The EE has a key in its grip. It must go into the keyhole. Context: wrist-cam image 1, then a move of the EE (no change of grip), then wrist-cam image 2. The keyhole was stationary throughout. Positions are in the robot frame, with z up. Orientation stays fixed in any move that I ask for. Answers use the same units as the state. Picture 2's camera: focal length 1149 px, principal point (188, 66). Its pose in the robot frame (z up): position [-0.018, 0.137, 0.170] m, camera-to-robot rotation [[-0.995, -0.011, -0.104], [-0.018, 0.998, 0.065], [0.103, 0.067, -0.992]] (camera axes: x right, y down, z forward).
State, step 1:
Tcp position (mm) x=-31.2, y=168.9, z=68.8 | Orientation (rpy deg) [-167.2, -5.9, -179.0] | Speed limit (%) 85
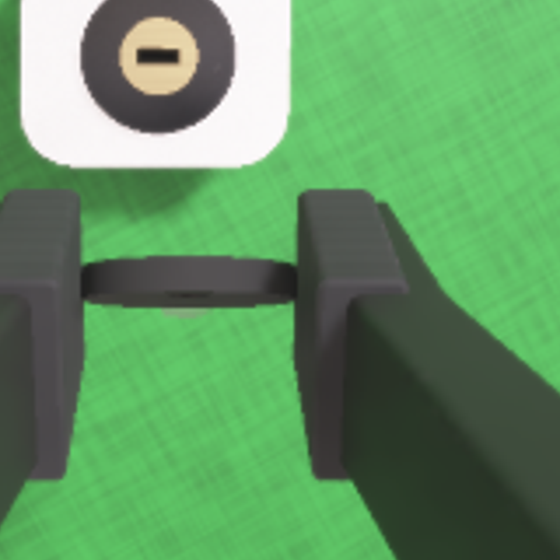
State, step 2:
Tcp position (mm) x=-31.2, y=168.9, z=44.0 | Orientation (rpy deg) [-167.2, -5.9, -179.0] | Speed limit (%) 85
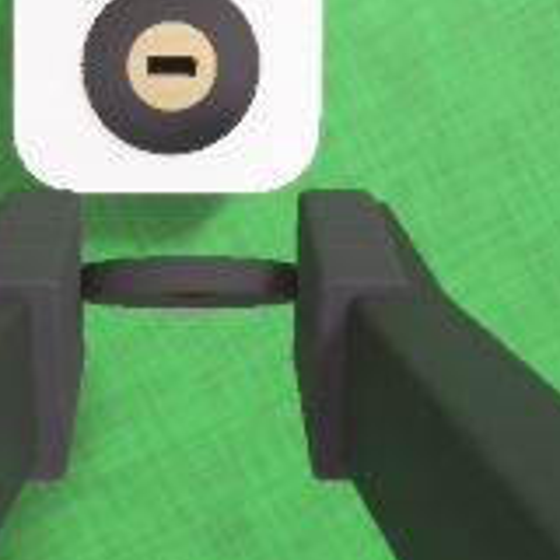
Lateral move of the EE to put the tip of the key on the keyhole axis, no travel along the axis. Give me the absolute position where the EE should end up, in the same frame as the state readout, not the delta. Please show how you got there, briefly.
Now at x=-31.2, y=168.9, z=44.0
Move by x=2.0, y=-33.3, z=0.0
x: -31.2 + 2.0 = -29.2
y: 168.9 - 33.3 = 135.6
z: 44.0 + 0.0 = 44.0
Answer: x=-29.2, y=135.6, z=44.0
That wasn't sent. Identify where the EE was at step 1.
x=-31.2, y=168.9, z=68.8
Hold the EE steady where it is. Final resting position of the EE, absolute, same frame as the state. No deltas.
x=-31.2, y=168.9, z=44.0
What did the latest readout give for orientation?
[-167.2, -5.9, -179.0]
